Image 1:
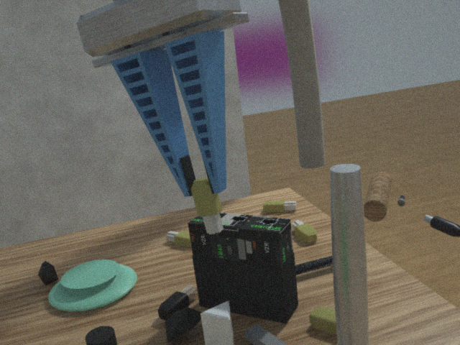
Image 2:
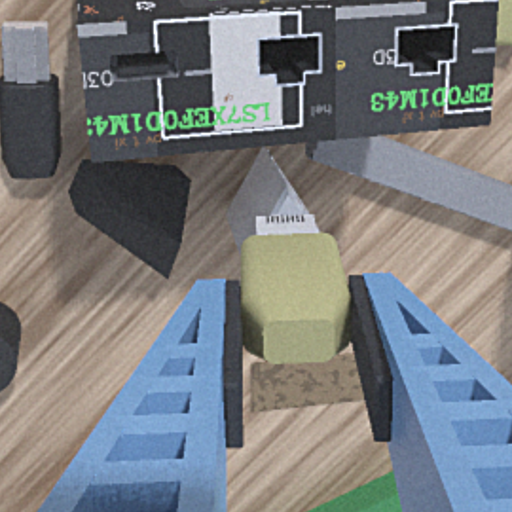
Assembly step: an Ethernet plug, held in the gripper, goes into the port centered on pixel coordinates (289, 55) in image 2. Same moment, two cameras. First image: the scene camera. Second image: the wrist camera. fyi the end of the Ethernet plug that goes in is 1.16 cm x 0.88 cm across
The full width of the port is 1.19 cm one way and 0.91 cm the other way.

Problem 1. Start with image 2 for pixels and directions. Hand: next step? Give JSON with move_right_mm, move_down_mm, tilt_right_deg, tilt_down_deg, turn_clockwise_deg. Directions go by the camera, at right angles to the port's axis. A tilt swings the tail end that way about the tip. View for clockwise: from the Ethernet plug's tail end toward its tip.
{"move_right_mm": 1.4, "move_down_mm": -35.3, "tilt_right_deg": 9, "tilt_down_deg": 1, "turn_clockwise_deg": 0}
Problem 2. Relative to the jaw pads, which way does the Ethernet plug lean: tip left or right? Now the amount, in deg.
0 degrees
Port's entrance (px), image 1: (238, 218)
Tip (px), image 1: (215, 231)
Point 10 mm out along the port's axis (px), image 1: (237, 207)
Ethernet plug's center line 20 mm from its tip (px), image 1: (208, 207)
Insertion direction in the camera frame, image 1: [0.11, 0.95, 0.30]
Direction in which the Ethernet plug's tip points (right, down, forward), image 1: [0.24, 0.95, 0.19]
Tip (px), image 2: (284, 229)
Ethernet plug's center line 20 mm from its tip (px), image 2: (290, 274)
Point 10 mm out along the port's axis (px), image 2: (301, 68)
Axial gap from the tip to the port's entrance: 4 mm
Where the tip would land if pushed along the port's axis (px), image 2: (281, 221)
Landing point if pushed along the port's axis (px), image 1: (215, 235)
